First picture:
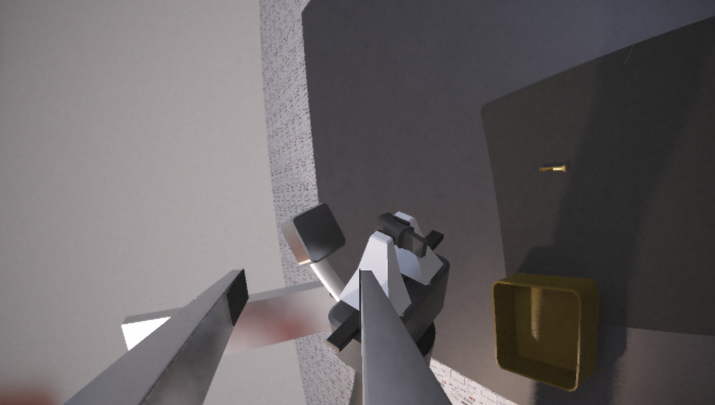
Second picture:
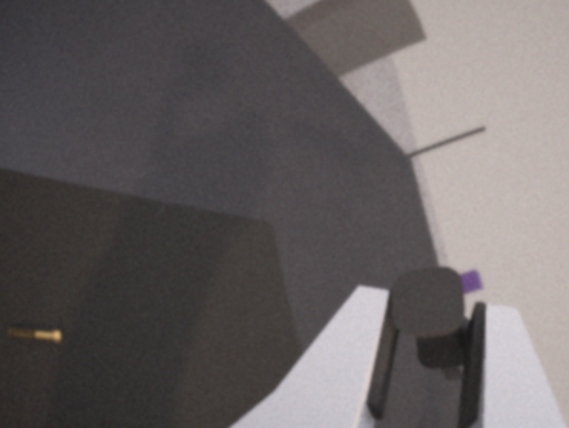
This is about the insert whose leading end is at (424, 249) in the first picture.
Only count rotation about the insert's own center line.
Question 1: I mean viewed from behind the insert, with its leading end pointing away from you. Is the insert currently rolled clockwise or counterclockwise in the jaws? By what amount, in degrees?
counterclockwise, 11°
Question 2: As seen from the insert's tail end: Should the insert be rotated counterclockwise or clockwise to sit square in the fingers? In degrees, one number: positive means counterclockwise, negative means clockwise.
-11
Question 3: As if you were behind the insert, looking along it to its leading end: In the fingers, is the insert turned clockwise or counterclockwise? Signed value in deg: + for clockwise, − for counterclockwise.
-11
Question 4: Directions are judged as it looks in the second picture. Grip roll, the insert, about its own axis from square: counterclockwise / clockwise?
counterclockwise
